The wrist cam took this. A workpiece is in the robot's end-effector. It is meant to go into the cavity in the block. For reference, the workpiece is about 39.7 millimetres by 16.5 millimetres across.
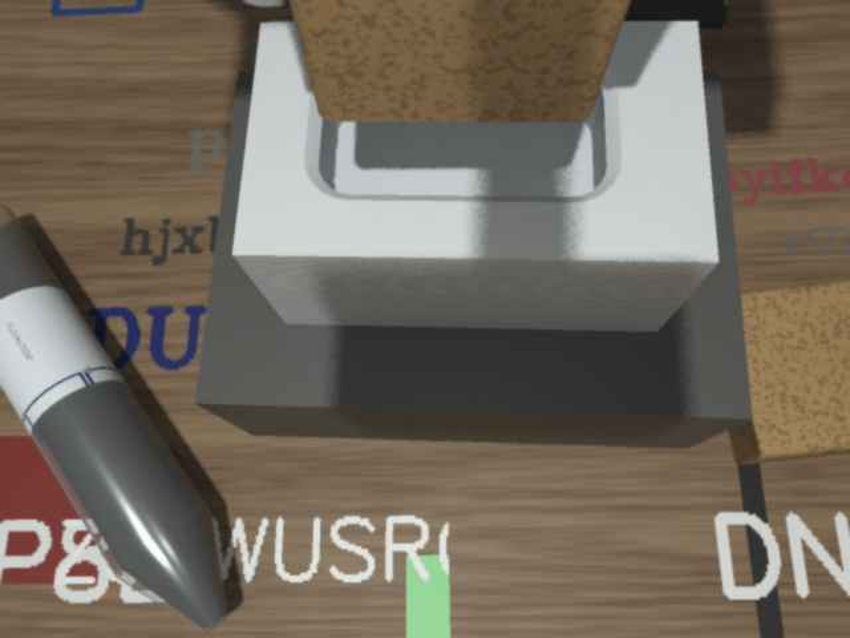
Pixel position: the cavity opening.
(461, 123)
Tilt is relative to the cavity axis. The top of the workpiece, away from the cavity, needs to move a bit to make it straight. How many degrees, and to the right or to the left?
2° to the left
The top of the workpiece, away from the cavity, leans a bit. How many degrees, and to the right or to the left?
2° to the right
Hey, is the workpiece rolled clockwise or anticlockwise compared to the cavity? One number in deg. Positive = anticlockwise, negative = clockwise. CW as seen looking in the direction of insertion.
+1
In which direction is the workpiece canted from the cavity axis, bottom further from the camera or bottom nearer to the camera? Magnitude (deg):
0 degrees
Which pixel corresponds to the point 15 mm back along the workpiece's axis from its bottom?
(457, 2)
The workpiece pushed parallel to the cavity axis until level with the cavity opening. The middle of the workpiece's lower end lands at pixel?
(455, 122)
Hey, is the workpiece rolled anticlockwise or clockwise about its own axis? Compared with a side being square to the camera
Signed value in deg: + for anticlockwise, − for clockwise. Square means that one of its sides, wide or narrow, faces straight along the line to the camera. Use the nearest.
+2
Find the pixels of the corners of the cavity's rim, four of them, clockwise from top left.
(324, 61), (604, 61), (610, 191), (313, 188)
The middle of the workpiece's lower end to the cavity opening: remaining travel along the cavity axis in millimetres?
12.7 mm
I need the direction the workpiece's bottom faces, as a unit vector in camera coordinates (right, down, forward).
[0.01, 0.30, 0.95]
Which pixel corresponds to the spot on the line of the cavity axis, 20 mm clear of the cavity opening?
(461, 44)
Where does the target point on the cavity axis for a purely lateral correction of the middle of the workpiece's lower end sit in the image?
(461, 76)
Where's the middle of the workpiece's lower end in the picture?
(454, 74)
